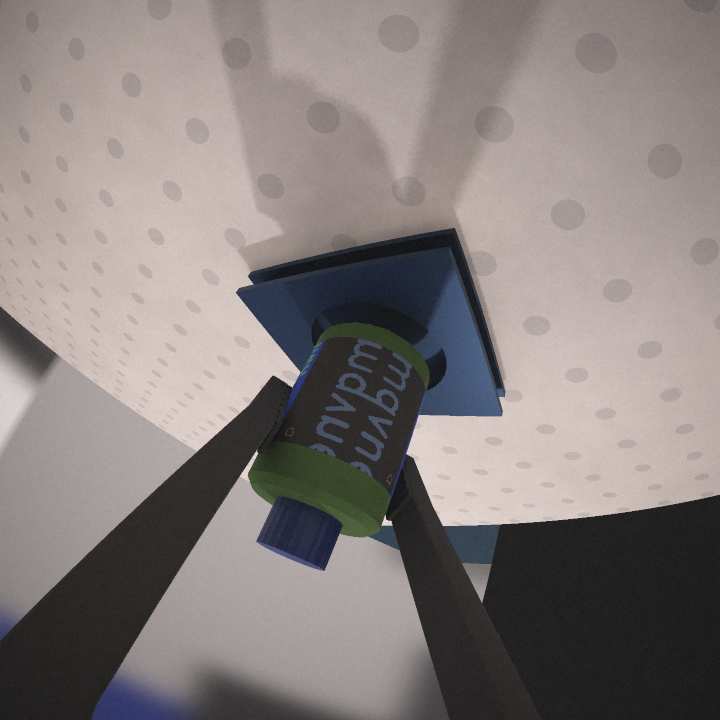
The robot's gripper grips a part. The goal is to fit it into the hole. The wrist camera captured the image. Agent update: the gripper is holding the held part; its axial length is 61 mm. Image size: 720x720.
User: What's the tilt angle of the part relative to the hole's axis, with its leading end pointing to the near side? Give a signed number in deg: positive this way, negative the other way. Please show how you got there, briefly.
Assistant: If it were straight, the part would be seen about 56° from end-on
It's seen about 55° from end-on
Its rear end leans 56 - 55 = 1° to the near side, so its leading end points to the far side
Final answer: -1
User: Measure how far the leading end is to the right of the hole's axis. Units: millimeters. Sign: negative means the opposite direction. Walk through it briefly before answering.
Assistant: Leading end at (374, 359), hole at (376, 354)
Gap along the axis ≈ 1.9 mm
Pushed straight in, it lands at (376, 354)
Its miss has a component of 0.4 px left
Scale that way ≈ 3.32 px/mm
Offset = 0.4 / 3.32 = 0.1 mm
Final answer: -0.1
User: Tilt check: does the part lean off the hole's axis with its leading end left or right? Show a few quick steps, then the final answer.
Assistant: Leading end at (374, 359)
50 mm back along its center line: (307, 515)
If it were straight, that would be at (313, 518)
The difference has a component of 6.4 px left
At about 4.13 px/mm, that's 6.4 / 4.13 = 1.5 mm
Its rear end leans asin(1.5 / 50) = 2° that way, so its leading end points right
Final answer: Right
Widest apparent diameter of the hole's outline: 141 px
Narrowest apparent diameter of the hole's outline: 83 px
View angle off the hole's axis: 55°
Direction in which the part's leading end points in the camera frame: [0.34, -0.75, 0.56]
